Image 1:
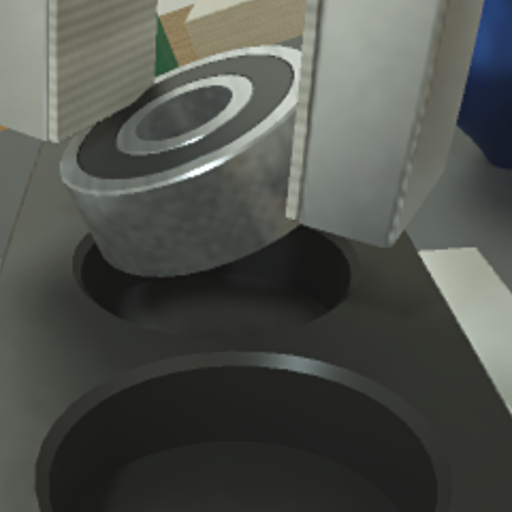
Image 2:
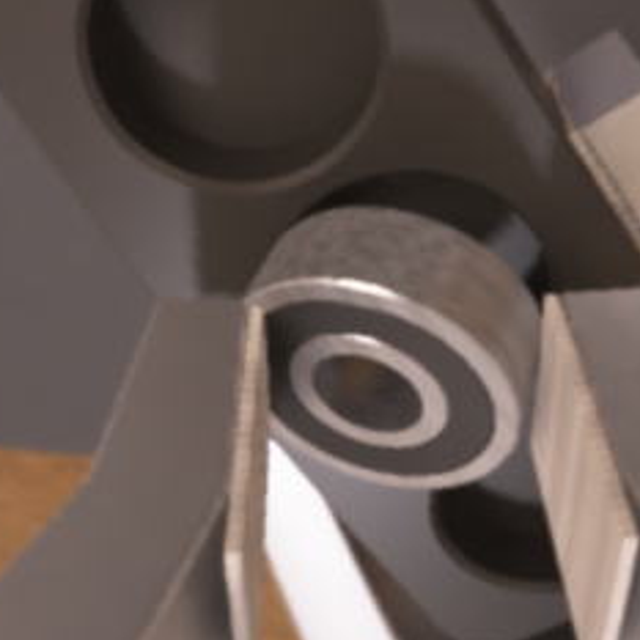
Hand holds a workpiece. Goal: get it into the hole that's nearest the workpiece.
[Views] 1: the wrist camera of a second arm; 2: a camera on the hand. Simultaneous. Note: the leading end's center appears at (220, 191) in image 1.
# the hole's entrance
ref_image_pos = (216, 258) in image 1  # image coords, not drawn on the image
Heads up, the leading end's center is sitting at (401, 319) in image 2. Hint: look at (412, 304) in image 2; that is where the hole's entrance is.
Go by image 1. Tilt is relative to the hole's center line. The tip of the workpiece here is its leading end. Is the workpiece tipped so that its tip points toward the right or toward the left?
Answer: Its tip points toward the right.
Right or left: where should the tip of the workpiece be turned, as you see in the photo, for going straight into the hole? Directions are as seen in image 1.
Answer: left
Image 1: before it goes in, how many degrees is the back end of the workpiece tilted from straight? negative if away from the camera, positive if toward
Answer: +5°
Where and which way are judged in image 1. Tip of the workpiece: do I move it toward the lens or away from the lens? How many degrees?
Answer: Toward the lens, 5°
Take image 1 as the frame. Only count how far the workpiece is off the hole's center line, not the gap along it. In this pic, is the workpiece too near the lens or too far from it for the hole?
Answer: Too far
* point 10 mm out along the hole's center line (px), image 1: (218, 176)
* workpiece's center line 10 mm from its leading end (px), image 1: (185, 115)
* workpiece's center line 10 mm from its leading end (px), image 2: (368, 391)
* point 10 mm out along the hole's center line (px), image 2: (412, 355)
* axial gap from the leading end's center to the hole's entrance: 7.1 mm
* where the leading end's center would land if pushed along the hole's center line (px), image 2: (402, 285)
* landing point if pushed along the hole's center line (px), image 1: (218, 247)
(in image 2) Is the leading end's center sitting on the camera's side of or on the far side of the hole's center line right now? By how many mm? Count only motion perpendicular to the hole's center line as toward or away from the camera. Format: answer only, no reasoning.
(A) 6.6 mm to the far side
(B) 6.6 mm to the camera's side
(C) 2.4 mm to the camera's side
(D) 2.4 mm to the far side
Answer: C
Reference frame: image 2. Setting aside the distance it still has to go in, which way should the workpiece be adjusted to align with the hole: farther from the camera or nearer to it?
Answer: Farther
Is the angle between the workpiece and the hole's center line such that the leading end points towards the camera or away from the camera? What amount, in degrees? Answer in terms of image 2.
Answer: towards, 15°
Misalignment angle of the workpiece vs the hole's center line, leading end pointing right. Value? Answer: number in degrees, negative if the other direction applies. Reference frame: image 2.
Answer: 18
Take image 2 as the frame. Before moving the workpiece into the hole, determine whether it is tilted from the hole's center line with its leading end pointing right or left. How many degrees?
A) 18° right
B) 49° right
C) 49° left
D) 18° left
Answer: A
